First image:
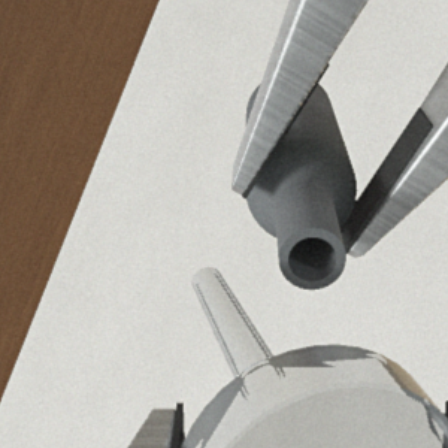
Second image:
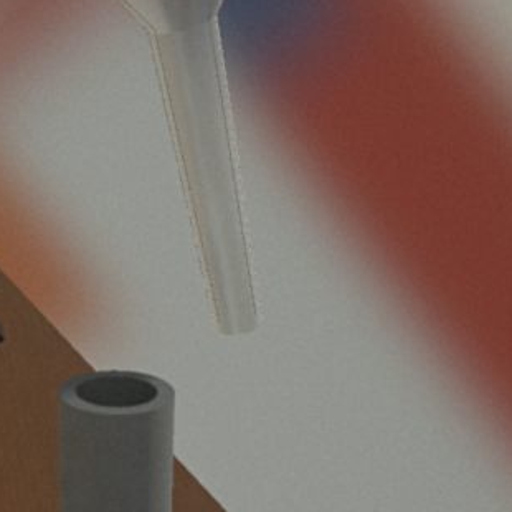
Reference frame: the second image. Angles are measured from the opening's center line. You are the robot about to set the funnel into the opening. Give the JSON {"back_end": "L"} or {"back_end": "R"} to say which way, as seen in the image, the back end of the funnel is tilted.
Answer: {"back_end": "L"}
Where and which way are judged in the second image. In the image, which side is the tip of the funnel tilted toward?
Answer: Right
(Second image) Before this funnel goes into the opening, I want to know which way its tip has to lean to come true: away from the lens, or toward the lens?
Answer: Toward the lens
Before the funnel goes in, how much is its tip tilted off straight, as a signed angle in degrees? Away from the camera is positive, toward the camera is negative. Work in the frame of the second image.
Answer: +9°
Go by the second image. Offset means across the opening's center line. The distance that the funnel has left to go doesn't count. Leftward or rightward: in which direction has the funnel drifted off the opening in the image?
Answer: Rightward
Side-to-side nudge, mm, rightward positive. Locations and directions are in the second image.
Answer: -15.0 mm
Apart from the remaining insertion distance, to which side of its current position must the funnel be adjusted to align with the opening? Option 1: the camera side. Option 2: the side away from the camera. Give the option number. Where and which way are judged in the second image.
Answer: 1
